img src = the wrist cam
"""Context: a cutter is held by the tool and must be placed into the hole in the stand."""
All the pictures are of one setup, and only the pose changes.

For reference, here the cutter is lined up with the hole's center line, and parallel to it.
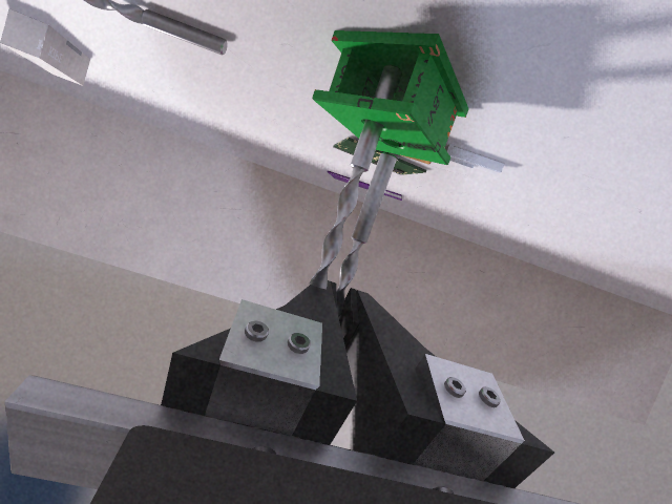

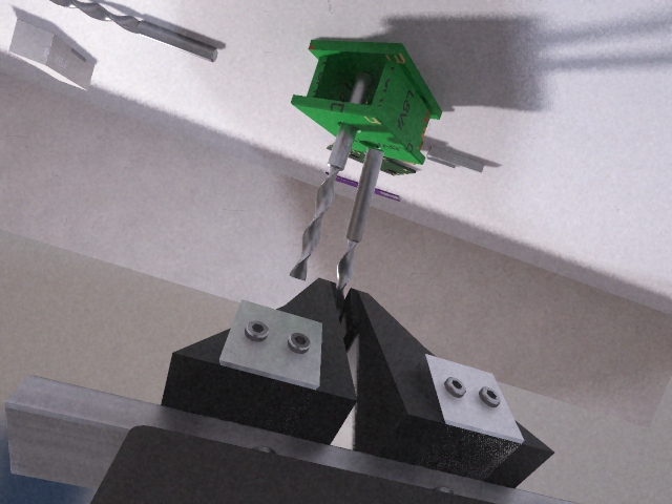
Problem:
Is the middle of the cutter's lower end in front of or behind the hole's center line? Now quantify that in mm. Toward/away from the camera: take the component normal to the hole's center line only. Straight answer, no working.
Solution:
In front, 11.7 mm
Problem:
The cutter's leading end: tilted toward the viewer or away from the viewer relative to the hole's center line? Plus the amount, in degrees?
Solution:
Toward, 5°
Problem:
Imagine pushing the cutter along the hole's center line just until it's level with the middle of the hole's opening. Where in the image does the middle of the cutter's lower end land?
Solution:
[379, 139]
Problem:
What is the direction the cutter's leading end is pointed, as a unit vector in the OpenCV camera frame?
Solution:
[0.24, -0.96, -0.17]

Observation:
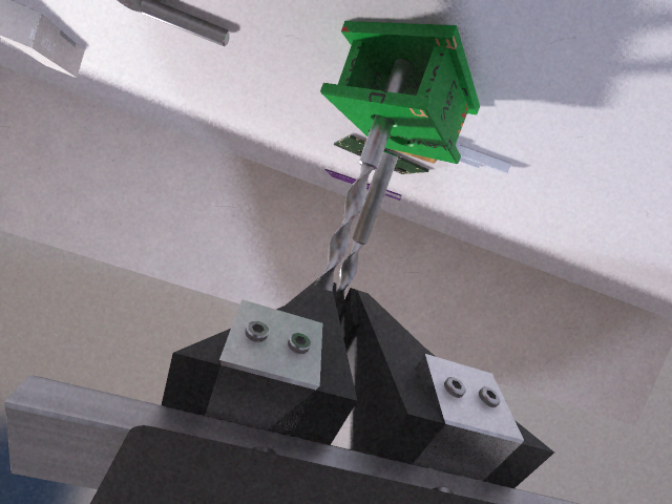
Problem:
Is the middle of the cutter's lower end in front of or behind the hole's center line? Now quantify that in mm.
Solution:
In front, 0.3 mm
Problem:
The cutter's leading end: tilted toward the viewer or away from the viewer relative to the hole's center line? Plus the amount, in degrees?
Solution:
Toward, 5°
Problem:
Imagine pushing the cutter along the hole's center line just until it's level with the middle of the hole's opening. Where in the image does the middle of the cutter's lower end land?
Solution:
[395, 139]
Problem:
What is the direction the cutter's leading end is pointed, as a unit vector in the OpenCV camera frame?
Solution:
[0.33, -0.93, -0.16]

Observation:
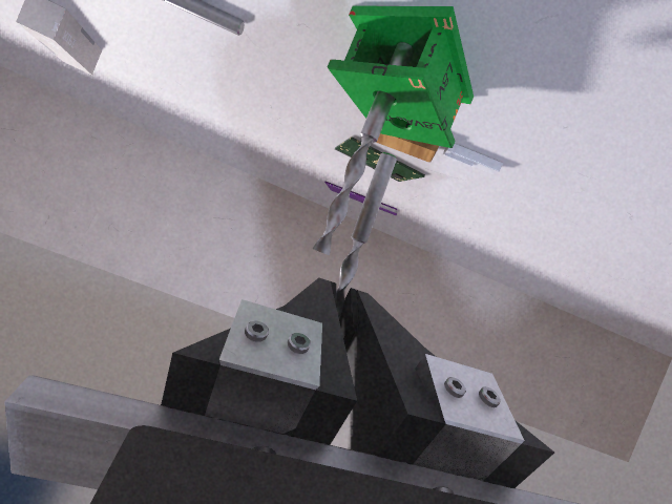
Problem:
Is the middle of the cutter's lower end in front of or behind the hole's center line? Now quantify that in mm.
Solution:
In front, 3.6 mm
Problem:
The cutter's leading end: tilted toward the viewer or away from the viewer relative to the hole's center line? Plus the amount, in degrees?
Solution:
Toward, 4°
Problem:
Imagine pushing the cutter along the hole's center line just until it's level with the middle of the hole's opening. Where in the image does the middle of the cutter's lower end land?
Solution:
[403, 120]
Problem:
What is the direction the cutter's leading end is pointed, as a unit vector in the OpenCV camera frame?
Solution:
[0.33, -0.94, -0.08]

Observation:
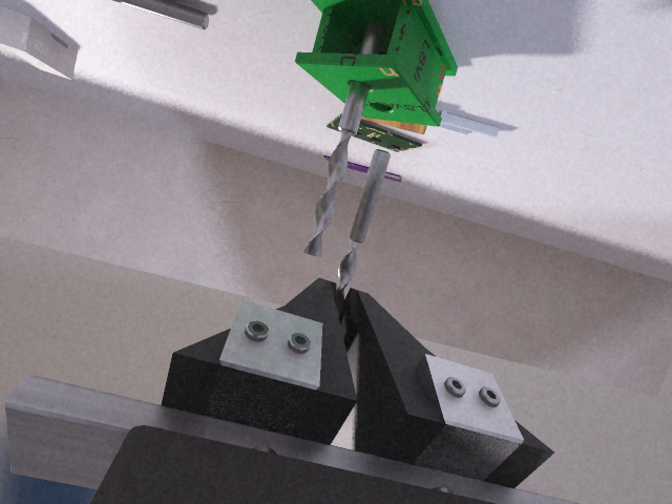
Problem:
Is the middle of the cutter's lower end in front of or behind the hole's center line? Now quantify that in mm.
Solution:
In front, 2.0 mm
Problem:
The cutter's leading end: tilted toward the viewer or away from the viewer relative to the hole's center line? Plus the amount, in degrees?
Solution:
Toward, 2°
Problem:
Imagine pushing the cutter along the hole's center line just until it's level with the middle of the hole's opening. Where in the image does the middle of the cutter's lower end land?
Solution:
[395, 109]
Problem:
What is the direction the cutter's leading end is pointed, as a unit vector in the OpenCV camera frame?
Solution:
[0.28, -0.95, -0.15]

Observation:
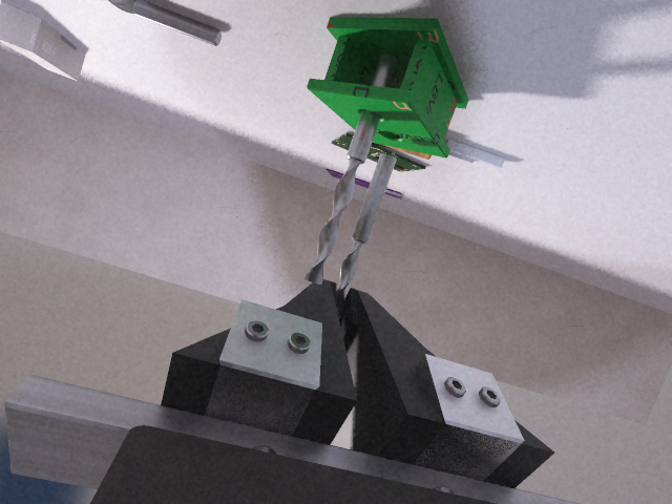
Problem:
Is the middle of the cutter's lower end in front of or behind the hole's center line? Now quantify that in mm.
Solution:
Behind, 3.1 mm
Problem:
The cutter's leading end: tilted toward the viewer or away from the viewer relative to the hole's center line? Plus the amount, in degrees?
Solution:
0°
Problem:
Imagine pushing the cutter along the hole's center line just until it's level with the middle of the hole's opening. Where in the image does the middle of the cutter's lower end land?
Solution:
[394, 140]
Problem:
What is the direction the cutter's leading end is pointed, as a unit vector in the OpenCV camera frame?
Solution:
[0.33, -0.94, -0.08]

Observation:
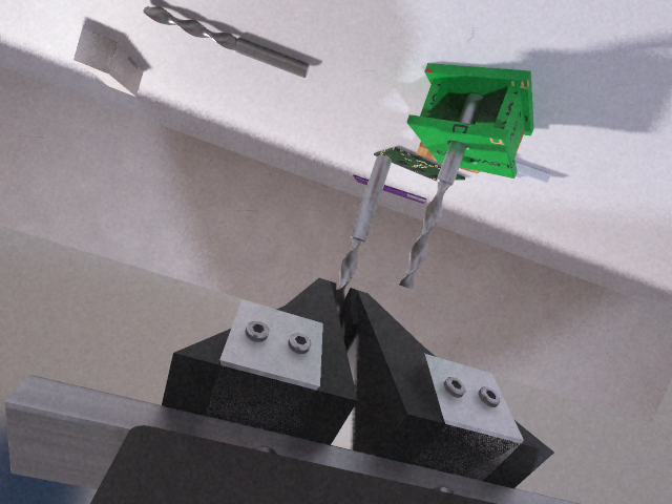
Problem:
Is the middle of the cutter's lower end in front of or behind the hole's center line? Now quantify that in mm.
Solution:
In front, 12.9 mm
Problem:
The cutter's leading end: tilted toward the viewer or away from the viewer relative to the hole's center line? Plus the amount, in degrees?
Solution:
Away, 7°
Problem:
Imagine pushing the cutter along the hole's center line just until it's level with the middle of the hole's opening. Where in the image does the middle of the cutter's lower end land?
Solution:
[395, 127]
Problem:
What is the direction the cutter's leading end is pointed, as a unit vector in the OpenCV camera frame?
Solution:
[0.31, -0.95, 0.04]

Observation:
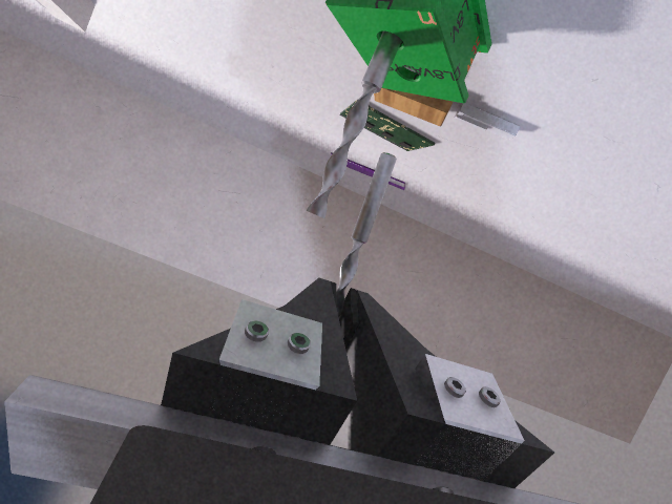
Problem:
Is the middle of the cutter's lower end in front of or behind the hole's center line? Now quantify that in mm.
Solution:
Behind, 7.7 mm
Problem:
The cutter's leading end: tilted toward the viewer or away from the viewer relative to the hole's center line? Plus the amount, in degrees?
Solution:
Toward, 1°
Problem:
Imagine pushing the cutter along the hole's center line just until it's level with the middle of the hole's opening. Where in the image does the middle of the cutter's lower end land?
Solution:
[417, 90]
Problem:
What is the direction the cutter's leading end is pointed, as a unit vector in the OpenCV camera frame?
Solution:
[0.33, -0.94, -0.08]
